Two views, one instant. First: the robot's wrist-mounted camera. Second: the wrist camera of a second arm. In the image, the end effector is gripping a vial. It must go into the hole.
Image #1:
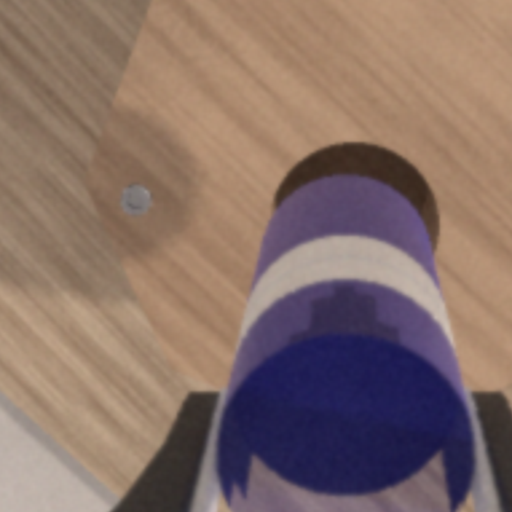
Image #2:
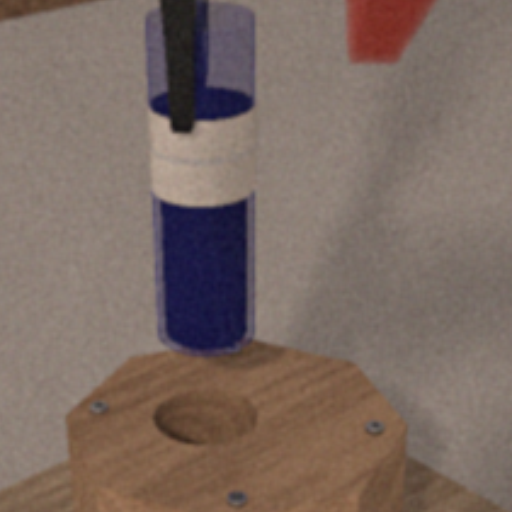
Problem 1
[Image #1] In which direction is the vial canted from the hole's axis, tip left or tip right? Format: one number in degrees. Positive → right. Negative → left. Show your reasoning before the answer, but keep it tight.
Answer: Tip at [345, 257]
50 mm back along its center line: [345, 370]
If it were straight, that would be at [345, 370]
The difference has a component of 0.0 px left
At about 9.74 px/mm, that's 0.0 / 9.74 = 0.0 mm
Its rear end leans asin(0.0 / 50) = 0° that way
Answer: 0
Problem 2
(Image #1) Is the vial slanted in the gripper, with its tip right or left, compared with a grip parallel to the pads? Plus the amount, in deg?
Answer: 0°
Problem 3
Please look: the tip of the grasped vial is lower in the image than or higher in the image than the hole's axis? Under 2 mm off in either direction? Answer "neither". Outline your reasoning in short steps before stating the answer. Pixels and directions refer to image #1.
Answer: Tip at [345, 257], hole at [354, 226]
Gap along the axis ≈ 21.6 mm
Pushed straight in, it lands at [345, 223]
Its miss has a component of 3.3 px up in the image
Scale that way ≈ 6.62 px/mm
Offset = 3.3 / 6.62 = 0.5 mm
Answer: neither
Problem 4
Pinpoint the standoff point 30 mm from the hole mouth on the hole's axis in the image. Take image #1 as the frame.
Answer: [355, 276]
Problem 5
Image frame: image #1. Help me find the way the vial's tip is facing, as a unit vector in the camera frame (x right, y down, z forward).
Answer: [0.00, -0.17, 0.99]
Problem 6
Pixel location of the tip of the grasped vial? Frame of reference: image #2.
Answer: [206, 335]
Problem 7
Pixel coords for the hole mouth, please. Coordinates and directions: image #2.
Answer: [205, 416]
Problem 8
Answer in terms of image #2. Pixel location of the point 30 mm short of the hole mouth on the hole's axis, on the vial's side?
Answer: [203, 306]
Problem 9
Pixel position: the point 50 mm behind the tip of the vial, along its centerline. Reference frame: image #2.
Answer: [202, 132]
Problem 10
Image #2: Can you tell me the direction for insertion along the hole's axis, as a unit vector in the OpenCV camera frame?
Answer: [0.02, 0.87, 0.49]
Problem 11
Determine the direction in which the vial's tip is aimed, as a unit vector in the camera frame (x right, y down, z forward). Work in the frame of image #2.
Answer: [0.02, 0.87, 0.49]
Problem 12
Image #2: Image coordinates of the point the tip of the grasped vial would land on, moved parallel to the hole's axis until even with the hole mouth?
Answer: [208, 413]
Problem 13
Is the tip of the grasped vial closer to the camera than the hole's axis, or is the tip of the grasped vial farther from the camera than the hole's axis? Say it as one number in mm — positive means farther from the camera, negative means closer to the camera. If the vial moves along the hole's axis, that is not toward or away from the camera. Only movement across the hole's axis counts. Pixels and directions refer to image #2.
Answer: 1.2
